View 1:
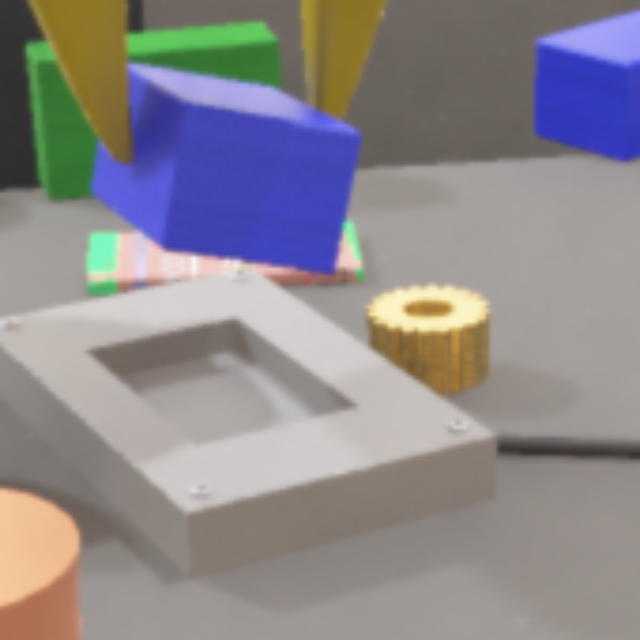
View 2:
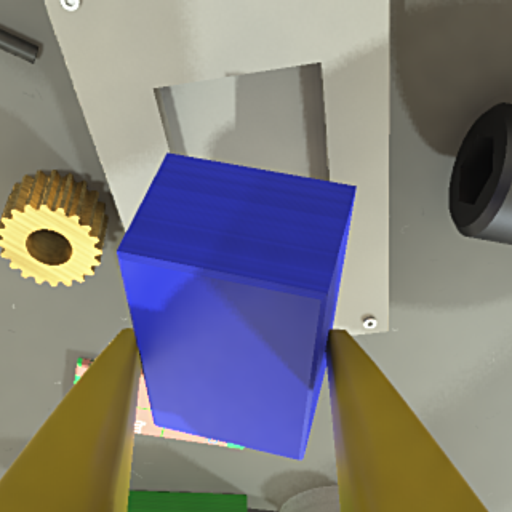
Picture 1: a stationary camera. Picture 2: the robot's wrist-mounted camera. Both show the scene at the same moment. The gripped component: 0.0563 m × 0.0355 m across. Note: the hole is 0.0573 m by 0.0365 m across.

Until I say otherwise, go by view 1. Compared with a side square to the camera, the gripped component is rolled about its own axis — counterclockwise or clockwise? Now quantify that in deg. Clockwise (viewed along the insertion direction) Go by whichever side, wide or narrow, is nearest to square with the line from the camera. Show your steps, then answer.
Across its leading end, its midline runs from [128, 222] to [286, 245]
Square to the camera, that would run from [125, 218] to [290, 250]
So it's rolled about 18° counterclockwise
=> counterclockwise, 18°
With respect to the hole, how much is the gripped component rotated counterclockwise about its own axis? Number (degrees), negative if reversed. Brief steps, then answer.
Across its leading end, its midline runs from [128, 222] to [286, 245]
Matched to the hole, that would run from [133, 225] to [281, 242]
So it's rolled about 10° clockwise
=> -10
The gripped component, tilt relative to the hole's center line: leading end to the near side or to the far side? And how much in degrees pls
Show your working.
If it were straight, the gripped component would be seen about 71° from end-on
It's seen about 81° from end-on
Its rear end leans 81 - 71 = 10° to the far side, so its leading end points to the near side
=> near side, 10°
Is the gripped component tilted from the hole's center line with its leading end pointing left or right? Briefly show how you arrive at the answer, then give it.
Leading end at [208, 234]
20 mm back along its center line: [225, 134]
If it were straight, that would be at [202, 136]
The difference has a component of 23.1 px right
At about 5.05 px/mm, that's 23.1 / 5.05 = 4.6 mm
Its rear end leans asin(4.6 / 20) = 13° that way, so its leading end points left
=> left
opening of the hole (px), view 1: [218, 377]
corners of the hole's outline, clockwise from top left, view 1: [84, 350], [236, 317], [359, 406], [197, 445]
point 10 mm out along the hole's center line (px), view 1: [215, 332]
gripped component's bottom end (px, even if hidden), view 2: [258, 272]
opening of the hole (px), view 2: [255, 189]
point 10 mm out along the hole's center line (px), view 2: [255, 214]
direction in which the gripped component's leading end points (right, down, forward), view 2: [0.26, -0.80, 0.54]
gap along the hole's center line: 31.1 mm
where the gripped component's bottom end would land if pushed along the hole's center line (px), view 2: [256, 188]
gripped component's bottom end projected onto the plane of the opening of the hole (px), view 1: [217, 378]
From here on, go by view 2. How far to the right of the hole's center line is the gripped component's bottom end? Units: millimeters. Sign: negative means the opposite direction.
0.2
